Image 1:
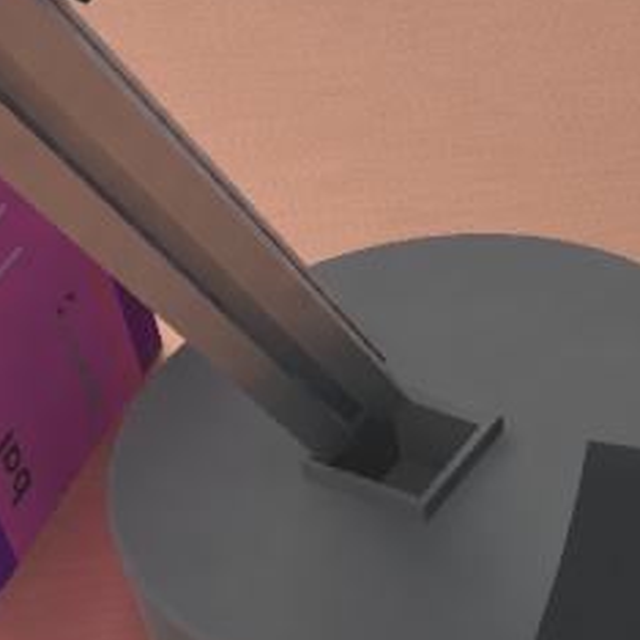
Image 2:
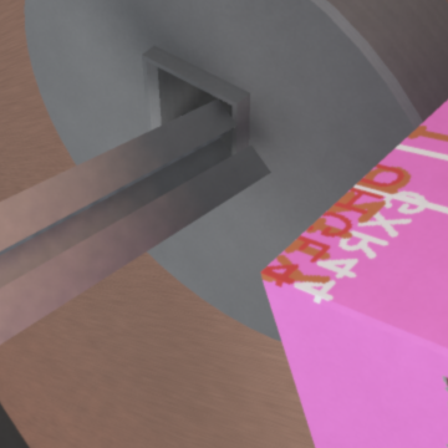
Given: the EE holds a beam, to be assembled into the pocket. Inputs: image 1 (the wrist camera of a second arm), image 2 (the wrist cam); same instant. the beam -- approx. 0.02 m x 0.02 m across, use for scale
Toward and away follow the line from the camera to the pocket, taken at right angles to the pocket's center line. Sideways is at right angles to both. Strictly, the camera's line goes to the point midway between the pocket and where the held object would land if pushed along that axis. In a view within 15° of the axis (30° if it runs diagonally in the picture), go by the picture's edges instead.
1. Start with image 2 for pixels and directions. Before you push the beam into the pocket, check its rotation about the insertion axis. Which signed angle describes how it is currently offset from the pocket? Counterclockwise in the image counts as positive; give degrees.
-35.0°
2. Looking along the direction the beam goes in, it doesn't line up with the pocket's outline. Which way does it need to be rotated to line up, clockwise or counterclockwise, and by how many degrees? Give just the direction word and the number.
counterclockwise 35.0
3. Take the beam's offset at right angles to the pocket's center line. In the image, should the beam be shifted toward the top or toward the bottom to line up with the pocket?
Toward the top
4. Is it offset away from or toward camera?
Toward
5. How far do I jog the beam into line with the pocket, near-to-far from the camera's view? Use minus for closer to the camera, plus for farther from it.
+6 mm
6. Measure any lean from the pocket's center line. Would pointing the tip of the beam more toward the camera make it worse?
No
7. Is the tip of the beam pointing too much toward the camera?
No
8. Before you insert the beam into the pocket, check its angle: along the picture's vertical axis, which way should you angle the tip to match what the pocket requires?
Up
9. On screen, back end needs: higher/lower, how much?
Lower, 6.5°
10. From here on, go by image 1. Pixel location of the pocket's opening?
(402, 437)
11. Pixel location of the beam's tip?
(349, 399)
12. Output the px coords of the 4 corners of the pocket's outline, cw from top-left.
(388, 387), (480, 418), (418, 490), (322, 456)
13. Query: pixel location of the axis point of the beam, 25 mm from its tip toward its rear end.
(283, 333)
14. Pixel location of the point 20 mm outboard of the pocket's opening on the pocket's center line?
(389, 358)
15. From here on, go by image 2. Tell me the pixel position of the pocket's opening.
(188, 122)
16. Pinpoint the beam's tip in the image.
(213, 156)
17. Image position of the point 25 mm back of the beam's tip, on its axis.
(153, 189)
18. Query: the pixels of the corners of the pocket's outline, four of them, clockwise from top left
(152, 69), (225, 108), (225, 174), (156, 134)
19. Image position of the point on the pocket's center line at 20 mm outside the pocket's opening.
(131, 167)
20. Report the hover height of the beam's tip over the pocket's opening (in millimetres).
5
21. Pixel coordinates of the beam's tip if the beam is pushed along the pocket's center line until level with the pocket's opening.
(228, 144)
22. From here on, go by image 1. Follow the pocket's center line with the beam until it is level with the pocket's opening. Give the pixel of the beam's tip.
(353, 419)
